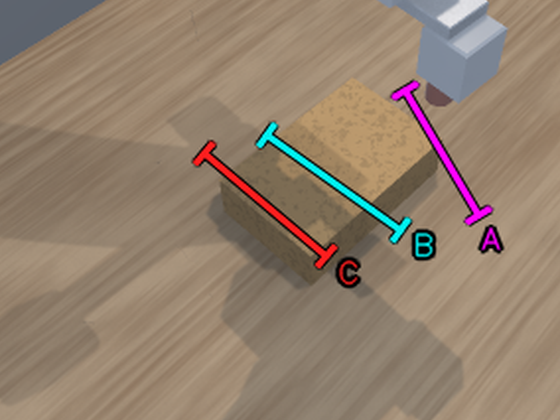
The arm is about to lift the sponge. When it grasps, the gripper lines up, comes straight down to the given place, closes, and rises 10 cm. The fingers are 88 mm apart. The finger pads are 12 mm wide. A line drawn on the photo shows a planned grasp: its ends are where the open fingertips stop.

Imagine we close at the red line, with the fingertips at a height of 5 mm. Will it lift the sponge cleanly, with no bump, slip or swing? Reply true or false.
false
